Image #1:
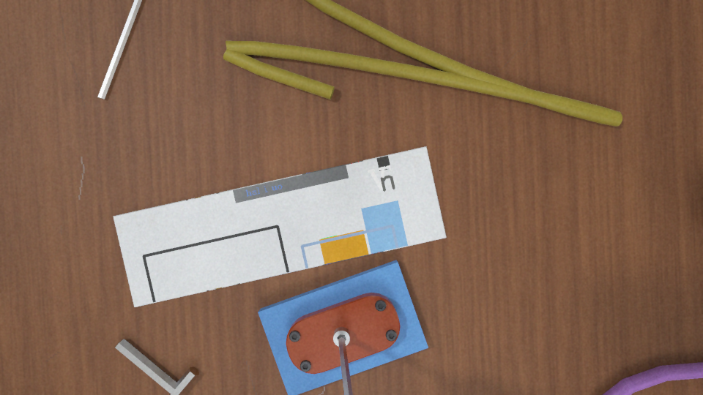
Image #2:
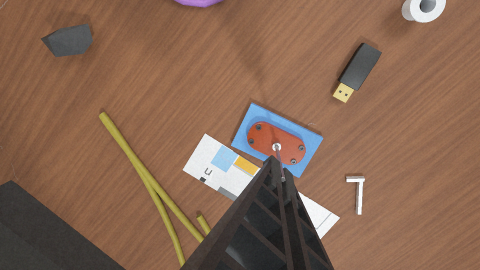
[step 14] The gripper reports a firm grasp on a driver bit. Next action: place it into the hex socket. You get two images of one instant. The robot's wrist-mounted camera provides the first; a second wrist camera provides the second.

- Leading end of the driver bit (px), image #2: (276, 147)

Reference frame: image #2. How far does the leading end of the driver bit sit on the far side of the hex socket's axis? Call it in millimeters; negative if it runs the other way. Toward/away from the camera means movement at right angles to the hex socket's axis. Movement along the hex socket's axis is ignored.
0.0

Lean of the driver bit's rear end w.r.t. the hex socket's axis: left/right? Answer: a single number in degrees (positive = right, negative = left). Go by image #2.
1.3

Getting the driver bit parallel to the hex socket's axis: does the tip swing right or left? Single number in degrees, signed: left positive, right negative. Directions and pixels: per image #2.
-1.3
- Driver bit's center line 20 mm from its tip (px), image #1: (344, 366)
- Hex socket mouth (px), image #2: (276, 147)
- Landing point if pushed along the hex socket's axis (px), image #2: (276, 147)

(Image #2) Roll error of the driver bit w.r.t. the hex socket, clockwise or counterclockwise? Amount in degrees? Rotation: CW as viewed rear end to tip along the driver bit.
Hard to tell from this view: probably between 35.0° clockwise and 2.0° clockwise. I'd look again from closer, or from another side.
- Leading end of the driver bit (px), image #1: (341, 340)
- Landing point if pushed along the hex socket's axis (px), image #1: (341, 338)
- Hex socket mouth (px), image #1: (341, 338)
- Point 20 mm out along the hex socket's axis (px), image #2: (277, 156)
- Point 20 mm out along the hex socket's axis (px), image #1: (340, 359)

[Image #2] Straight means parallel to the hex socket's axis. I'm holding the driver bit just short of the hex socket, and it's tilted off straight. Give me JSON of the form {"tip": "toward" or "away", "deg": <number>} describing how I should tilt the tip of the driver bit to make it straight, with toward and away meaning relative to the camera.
{"tip": "toward", "deg": 6.8}

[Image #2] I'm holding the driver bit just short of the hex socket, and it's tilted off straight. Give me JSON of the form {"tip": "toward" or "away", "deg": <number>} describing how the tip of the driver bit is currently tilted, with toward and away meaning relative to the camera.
{"tip": "away", "deg": 6.8}
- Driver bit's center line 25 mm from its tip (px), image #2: (278, 155)
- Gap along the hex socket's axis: 1.8 mm
